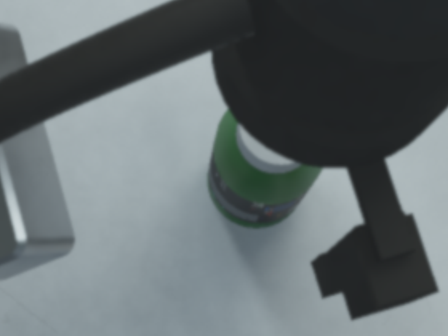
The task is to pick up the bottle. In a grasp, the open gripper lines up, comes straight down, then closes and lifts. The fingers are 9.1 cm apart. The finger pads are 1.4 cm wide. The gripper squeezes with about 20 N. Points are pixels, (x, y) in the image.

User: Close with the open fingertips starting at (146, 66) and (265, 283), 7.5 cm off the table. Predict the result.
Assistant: The fingers miss it, and close on air.
